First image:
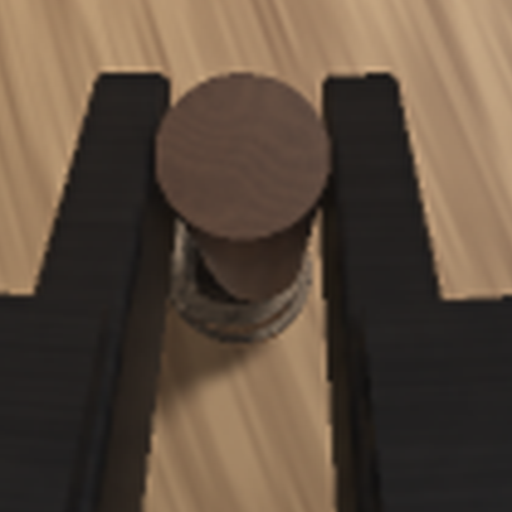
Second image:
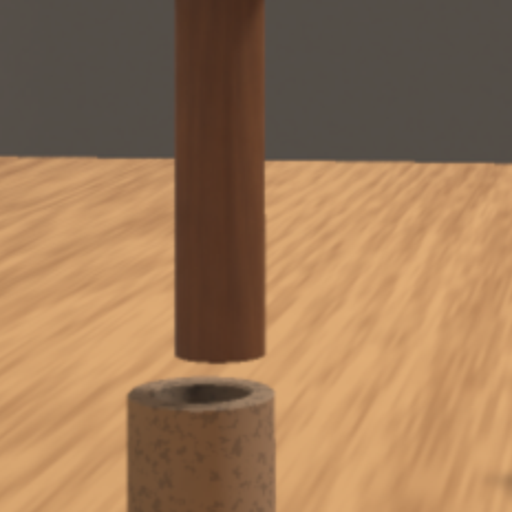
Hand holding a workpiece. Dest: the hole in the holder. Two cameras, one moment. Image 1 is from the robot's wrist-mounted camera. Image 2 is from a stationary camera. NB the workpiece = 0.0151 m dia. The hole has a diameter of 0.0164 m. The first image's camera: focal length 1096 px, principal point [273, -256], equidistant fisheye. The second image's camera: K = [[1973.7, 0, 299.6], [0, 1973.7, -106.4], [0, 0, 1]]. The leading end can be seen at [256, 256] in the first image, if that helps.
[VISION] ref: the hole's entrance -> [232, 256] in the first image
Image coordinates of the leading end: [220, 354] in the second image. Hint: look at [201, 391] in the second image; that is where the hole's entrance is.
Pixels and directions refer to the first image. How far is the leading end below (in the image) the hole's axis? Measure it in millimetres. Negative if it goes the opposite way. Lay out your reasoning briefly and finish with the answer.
Leading end at [256, 256], hole at [232, 256]
Gap along the axis ≈ 6.7 mm
Pushed straight in, it lands at [257, 260]
Its miss has a component of 4.1 px toward the bottom of the picture
Scale that way ≈ 5.73 px/mm
Offset = 4.1 / 5.73 = 0.7 mm
Answer: +0.7
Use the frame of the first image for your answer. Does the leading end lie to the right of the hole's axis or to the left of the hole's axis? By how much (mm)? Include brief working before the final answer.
Leading end at [256, 256], hole at [232, 256]
Gap along the axis ≈ 6.7 mm
Pushed straight in, it lands at [257, 260]
Its miss has a component of 25.0 px right
Scale that way ≈ 6.04 px/mm
Offset = 25.0 / 6.04 = 4.1 mm
Answer: Right, 4.1 mm
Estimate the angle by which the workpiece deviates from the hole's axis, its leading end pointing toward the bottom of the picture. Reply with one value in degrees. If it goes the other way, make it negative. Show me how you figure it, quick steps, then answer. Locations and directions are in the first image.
Leading end at [256, 256]
50 mm back along its center line: [250, 213]
If it were straight, that would be at [250, 213]
The difference has a component of 0.0 px toward the bottom of the picture
At about 8.14 px/mm, that's 0.0 / 8.14 = 0.0 mm
Its upper end leans asin(0.0 / 50) = 0° that way
Answer: 0
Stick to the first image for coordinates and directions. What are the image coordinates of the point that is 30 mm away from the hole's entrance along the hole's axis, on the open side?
[224, 234]
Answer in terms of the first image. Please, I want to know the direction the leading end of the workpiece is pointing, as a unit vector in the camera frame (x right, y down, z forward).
[0.00, 0.55, 0.84]
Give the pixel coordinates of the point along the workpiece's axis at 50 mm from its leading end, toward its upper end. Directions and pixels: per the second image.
[219, 51]
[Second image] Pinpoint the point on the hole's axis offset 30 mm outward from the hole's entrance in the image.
[200, 211]
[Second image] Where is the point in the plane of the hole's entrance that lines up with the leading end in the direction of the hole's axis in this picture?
[220, 395]
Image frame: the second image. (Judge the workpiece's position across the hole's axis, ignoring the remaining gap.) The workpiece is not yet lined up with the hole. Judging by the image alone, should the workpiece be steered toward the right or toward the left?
Toward the left
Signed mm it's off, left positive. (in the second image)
-3.2 mm
